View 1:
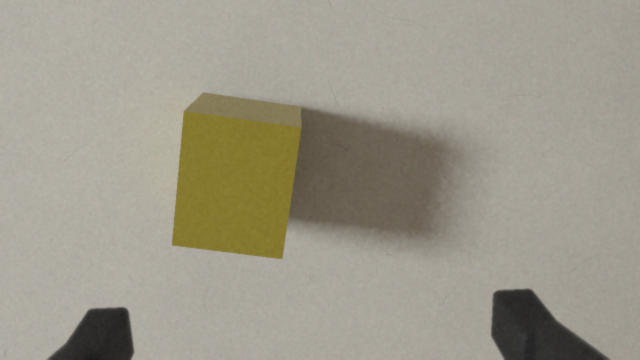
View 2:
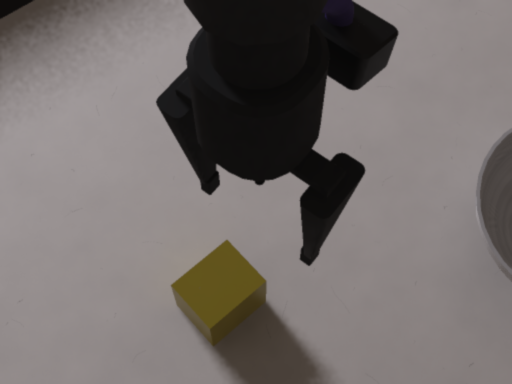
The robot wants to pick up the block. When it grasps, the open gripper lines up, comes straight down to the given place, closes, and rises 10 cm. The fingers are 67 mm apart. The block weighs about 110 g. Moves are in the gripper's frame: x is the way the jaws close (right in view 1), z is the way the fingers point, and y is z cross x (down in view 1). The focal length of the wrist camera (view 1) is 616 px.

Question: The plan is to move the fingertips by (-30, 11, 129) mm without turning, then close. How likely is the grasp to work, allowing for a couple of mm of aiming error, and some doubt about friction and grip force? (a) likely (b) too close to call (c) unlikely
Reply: c

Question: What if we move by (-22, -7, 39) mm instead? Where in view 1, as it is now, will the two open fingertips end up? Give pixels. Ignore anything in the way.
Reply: (80, 224) and (355, 212)

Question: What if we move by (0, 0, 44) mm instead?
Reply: (177, 240) and (439, 229)

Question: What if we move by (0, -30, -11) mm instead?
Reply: (90, 192) and (520, 175)
